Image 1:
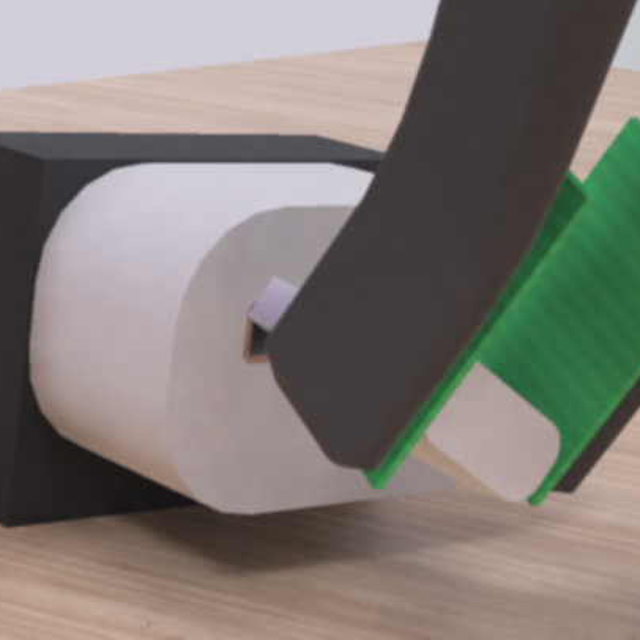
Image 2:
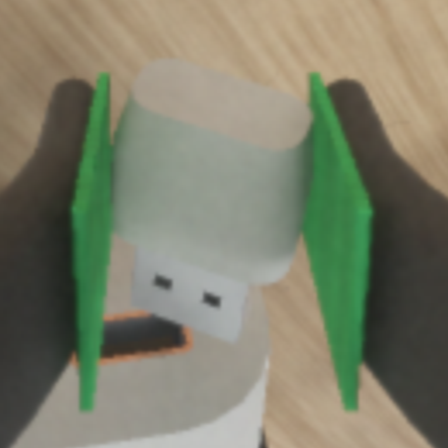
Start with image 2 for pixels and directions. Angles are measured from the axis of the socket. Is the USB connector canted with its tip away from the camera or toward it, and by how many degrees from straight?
Tip toward the camera, 5°

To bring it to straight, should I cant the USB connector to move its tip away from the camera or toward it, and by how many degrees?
Tip away from the camera, 5°

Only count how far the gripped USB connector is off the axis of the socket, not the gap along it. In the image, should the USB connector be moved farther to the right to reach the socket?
No

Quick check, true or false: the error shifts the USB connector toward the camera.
True

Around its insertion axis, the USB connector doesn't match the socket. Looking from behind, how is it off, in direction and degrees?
Clockwise by 31°

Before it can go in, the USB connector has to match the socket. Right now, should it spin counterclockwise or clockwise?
counterclockwise

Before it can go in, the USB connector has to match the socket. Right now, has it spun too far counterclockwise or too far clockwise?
clockwise

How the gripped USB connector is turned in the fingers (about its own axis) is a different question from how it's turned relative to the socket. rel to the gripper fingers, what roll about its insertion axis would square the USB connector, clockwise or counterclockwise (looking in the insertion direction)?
counterclockwise

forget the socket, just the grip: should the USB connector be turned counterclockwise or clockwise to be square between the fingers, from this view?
counterclockwise

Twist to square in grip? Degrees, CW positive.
-21°

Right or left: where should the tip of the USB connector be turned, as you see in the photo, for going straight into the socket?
right
